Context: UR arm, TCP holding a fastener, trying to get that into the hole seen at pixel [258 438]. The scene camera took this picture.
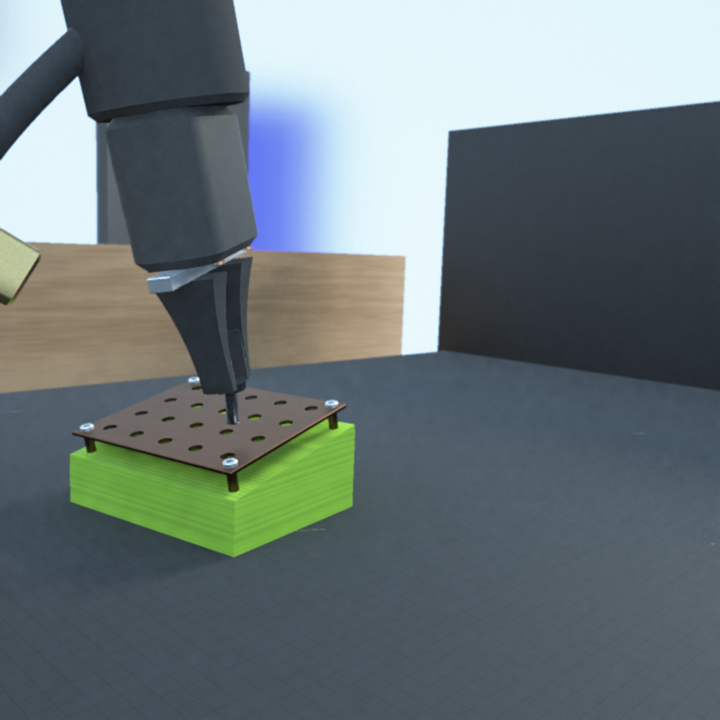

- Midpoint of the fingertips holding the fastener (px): (228, 385)
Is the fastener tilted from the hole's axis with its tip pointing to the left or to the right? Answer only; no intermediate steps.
Left
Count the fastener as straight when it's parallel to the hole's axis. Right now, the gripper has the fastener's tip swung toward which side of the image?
Left
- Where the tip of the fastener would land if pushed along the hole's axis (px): (235, 440)
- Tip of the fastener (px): (232, 422)
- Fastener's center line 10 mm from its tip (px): (231, 403)
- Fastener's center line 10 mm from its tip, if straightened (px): (229, 403)
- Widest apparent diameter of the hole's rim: 15 px
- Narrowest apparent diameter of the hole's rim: 6 px
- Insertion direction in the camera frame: [0.08, 0.95, 0.31]
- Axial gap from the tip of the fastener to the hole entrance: 9.0 mm
